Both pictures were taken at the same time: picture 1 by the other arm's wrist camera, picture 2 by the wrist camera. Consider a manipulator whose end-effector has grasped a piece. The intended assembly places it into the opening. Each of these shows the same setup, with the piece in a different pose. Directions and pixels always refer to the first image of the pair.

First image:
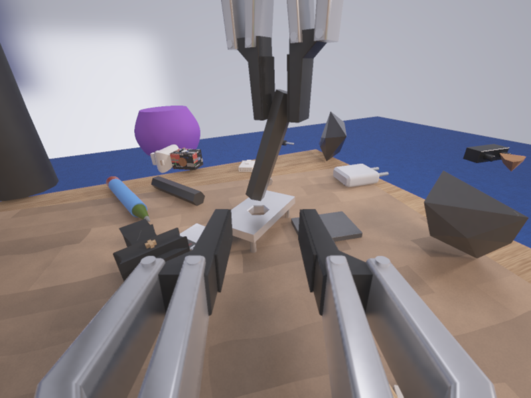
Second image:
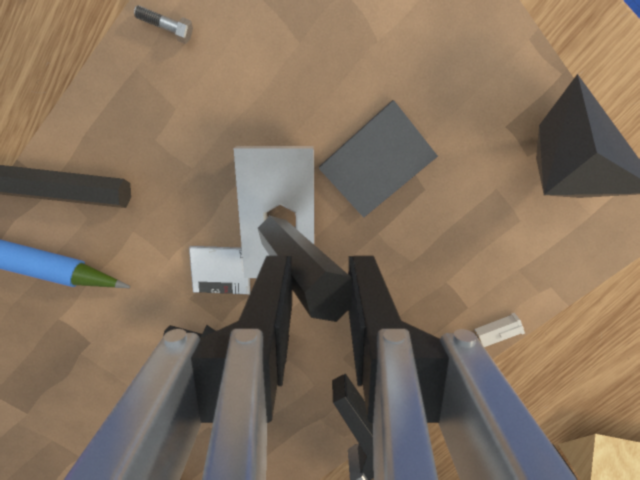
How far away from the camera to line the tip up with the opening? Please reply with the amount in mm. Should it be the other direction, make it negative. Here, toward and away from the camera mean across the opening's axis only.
-1

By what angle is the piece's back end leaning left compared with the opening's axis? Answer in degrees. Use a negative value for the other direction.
-18.7

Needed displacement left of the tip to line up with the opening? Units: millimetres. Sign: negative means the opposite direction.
-2

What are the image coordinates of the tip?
(254, 195)

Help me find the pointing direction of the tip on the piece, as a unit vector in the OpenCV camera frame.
[-0.28, 0.83, 0.48]

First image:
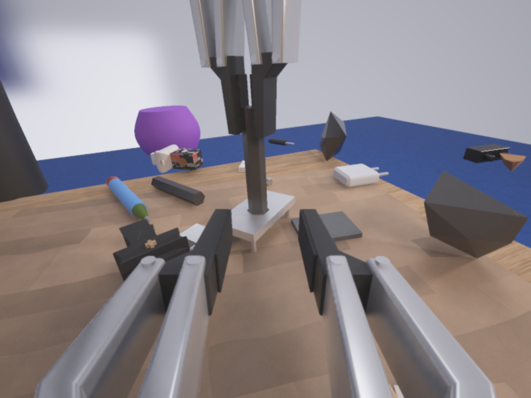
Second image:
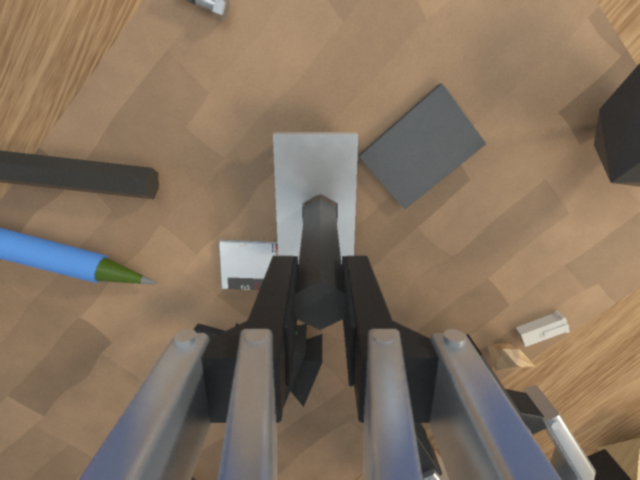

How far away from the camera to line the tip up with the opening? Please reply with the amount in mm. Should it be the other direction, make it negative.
0

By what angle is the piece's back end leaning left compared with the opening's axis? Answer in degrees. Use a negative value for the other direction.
0.0

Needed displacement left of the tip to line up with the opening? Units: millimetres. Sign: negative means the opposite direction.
0

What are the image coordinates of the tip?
(258, 209)

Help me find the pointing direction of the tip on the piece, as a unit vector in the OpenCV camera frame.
[0.04, 0.89, 0.46]

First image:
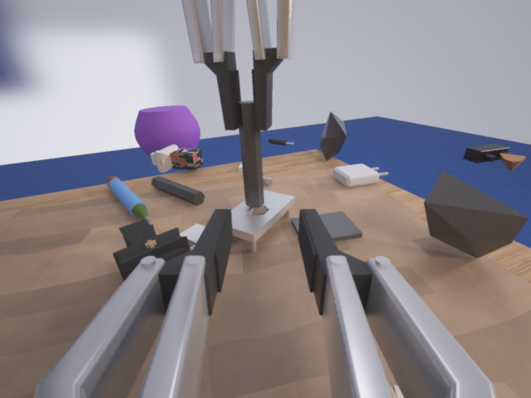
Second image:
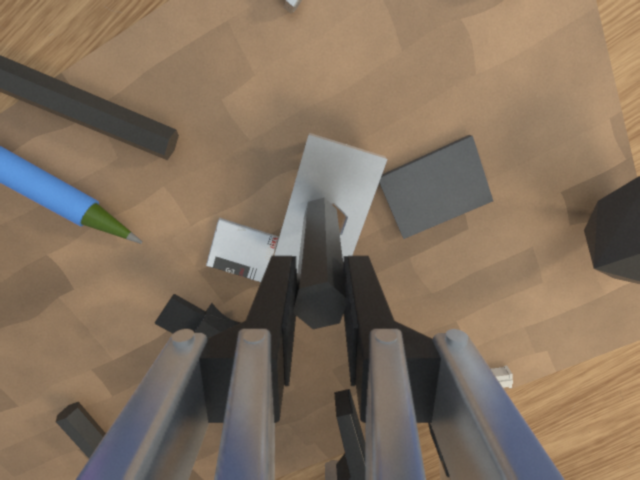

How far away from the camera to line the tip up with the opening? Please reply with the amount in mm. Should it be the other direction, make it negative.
-6

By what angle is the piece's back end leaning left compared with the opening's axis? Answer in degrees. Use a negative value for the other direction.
0.0

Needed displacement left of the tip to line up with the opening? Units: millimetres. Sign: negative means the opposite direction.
-2

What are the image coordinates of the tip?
(254, 203)

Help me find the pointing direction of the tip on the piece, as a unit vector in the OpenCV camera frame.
[0.04, 0.89, 0.46]

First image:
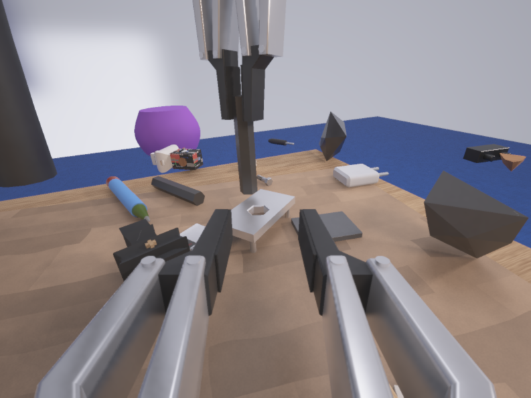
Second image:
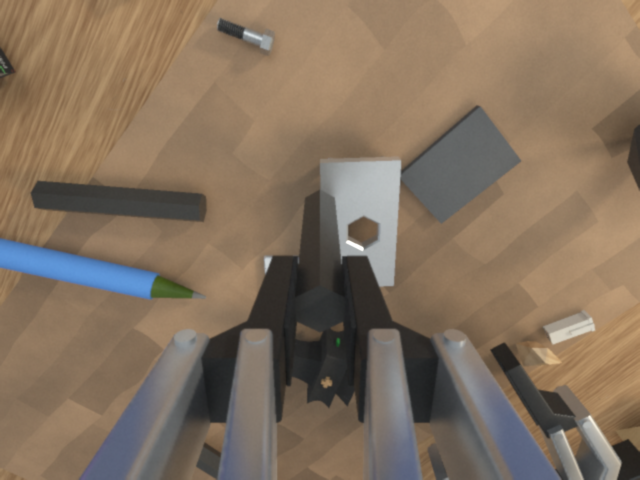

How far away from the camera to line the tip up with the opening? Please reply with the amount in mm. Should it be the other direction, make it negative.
-28

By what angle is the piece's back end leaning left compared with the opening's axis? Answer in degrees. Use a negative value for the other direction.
-0.3

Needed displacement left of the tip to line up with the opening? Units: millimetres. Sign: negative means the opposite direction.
-7

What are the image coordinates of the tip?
(248, 191)

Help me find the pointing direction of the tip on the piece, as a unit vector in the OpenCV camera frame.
[0.04, 0.89, 0.45]

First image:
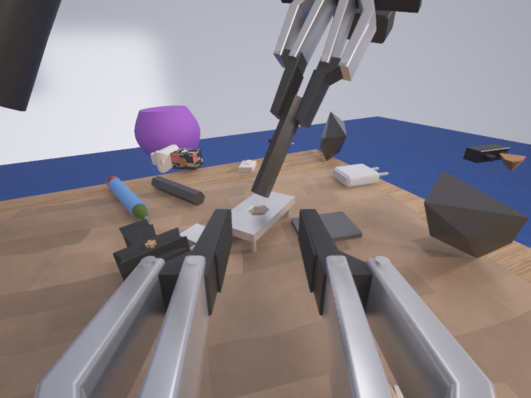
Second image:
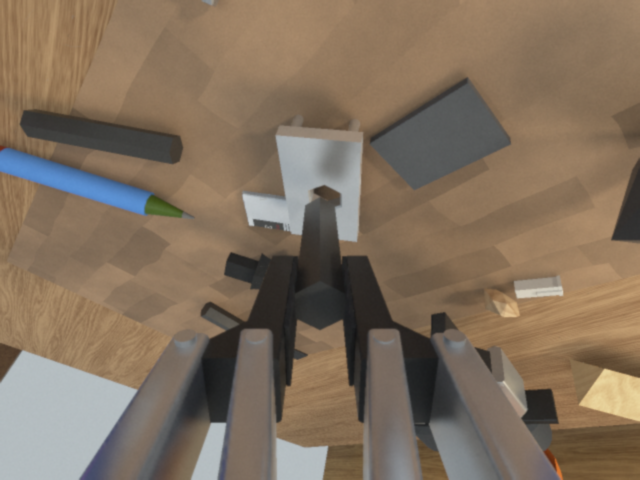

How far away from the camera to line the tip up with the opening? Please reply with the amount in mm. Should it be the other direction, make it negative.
-3

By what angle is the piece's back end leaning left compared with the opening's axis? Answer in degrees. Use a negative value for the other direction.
-25.8

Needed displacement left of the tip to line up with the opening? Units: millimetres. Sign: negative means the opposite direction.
2

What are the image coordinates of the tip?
(259, 194)

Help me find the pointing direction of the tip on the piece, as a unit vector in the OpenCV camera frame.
[-0.38, 0.92, 0.11]
